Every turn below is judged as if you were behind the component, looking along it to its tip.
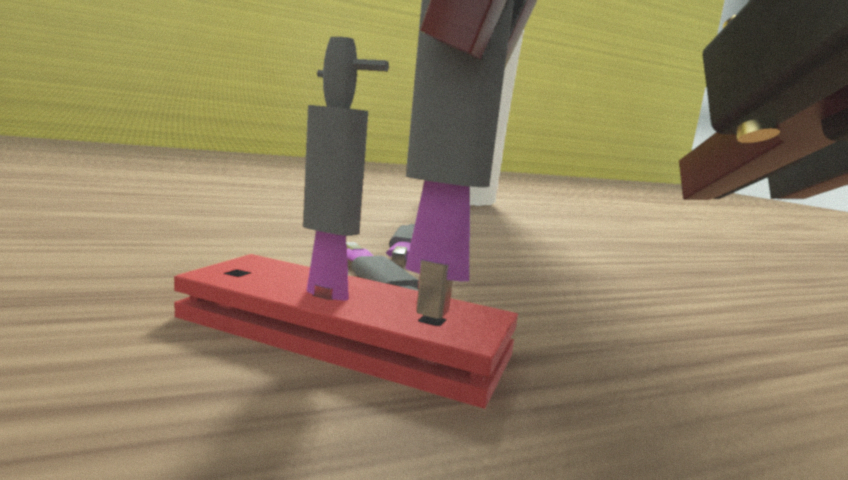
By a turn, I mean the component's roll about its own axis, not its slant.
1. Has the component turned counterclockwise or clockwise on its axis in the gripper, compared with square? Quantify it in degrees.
0°
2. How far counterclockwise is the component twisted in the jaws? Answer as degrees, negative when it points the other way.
0
